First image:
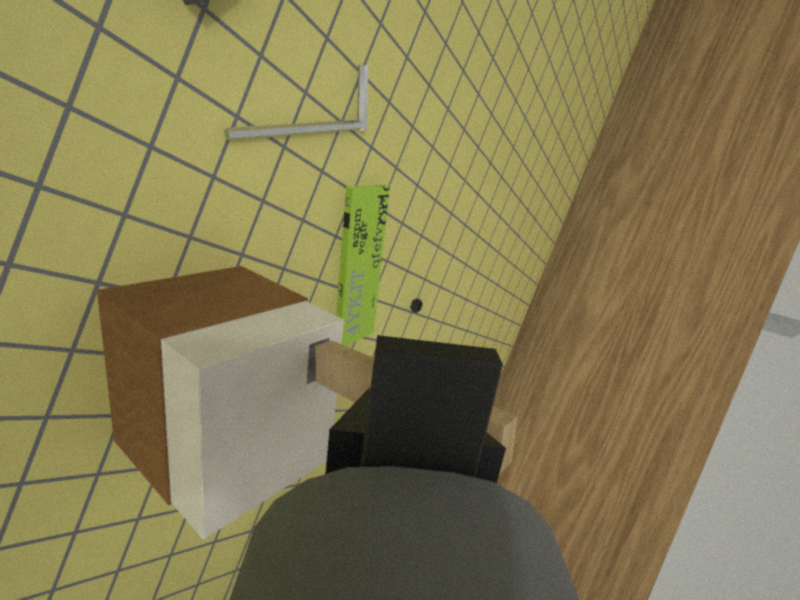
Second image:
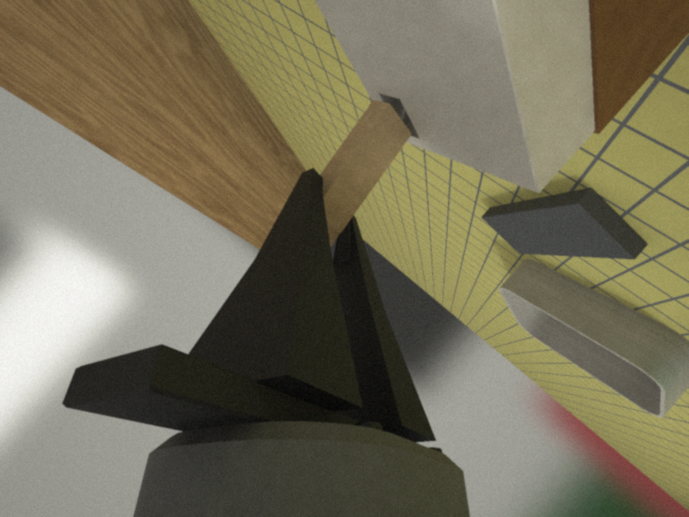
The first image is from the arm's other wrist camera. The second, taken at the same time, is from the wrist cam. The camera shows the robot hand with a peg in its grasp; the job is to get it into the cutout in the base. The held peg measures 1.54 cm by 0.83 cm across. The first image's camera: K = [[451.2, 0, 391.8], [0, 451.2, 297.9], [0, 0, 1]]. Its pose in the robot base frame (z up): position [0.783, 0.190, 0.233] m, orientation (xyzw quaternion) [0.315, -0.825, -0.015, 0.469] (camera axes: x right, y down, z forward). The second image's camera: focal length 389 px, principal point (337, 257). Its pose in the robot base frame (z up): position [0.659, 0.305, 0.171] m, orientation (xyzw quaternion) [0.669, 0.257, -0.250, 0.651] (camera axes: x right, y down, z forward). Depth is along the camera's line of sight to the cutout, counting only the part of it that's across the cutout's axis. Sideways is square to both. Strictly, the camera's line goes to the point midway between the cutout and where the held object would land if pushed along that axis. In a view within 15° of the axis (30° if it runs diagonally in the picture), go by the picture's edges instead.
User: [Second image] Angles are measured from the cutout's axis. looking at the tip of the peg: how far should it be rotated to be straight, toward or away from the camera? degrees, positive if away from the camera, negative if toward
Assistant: +3°
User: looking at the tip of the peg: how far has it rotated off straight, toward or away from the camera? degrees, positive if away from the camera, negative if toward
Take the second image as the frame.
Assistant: -3°
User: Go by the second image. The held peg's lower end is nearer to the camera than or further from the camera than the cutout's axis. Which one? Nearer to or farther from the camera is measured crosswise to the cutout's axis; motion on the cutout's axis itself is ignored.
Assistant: further
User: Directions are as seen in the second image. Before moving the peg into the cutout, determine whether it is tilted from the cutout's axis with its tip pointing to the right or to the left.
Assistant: left
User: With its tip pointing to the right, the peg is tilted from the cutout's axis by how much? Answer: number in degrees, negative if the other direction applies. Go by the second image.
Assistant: -7
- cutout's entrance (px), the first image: (318, 360)
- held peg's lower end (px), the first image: (324, 361)
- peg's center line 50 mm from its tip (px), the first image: (425, 407)
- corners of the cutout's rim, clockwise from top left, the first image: (309, 344), (329, 337), (326, 375), (306, 384)
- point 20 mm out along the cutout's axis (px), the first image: (354, 382)
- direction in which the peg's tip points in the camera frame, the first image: [-0.75, -0.21, 0.63]
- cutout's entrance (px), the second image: (399, 116)
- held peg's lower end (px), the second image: (392, 117)
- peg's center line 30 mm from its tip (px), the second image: (340, 190)
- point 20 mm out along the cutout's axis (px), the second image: (359, 161)
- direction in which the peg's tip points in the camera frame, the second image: [0.58, -0.81, -0.03]
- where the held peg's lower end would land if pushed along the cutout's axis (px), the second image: (395, 114)
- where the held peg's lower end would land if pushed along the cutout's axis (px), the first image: (321, 360)
